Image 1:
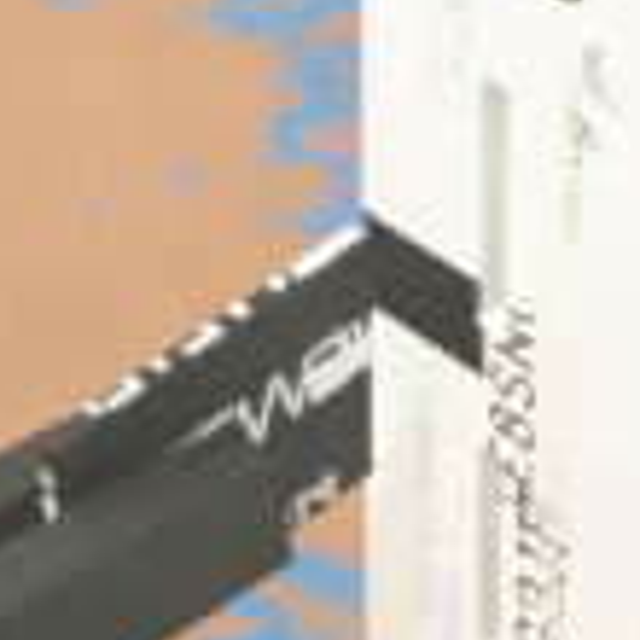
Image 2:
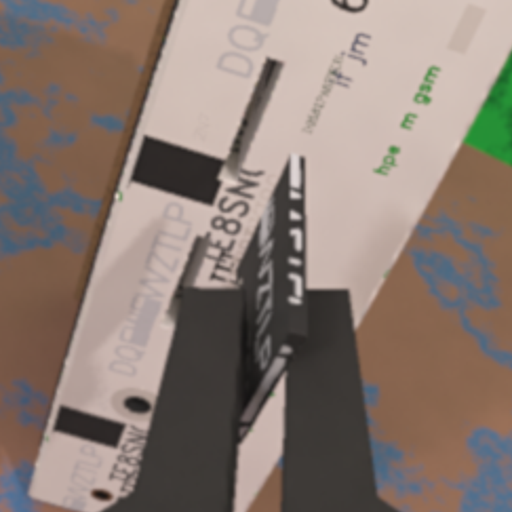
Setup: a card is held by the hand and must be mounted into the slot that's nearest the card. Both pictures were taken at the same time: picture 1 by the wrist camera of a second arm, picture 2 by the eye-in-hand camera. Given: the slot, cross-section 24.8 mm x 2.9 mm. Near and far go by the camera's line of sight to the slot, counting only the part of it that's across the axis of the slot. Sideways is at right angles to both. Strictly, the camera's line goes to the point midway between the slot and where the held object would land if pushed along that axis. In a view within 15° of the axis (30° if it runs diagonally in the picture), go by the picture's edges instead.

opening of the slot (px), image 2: (250, 123)
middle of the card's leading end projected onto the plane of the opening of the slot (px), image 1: (533, 245)

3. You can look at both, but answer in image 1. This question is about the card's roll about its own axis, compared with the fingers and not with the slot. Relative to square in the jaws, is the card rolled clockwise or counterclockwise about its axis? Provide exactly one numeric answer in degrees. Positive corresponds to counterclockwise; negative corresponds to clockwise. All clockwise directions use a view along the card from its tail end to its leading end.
-21
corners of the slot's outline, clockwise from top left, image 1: (482, 78), (507, 92), (503, 334), (478, 318)
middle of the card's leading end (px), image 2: (269, 214)

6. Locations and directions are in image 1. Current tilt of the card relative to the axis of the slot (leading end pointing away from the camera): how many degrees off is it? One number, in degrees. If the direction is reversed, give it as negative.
1
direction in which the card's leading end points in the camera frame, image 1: [0.63, -0.40, 0.67]
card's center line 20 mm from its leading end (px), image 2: (266, 319)

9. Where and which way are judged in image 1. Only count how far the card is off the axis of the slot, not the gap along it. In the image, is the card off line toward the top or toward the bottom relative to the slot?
Toward the bottom
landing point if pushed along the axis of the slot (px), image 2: (276, 137)
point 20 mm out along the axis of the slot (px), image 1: (313, 317)

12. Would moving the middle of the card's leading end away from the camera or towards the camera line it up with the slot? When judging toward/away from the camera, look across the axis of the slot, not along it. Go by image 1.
away

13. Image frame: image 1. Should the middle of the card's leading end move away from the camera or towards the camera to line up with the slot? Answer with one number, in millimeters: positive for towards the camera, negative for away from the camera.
-2
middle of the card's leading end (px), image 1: (364, 350)
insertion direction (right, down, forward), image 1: [0.67, -0.36, 0.65]
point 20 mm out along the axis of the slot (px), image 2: (239, 203)
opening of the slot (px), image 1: (492, 208)
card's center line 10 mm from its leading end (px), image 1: (273, 415)
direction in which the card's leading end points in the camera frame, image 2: [-0.02, -0.51, 0.86]

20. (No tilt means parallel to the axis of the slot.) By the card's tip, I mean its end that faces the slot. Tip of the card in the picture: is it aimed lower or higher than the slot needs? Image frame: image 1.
higher

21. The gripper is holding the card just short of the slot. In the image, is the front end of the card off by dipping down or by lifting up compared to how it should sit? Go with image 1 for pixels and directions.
up
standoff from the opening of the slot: 19 mm
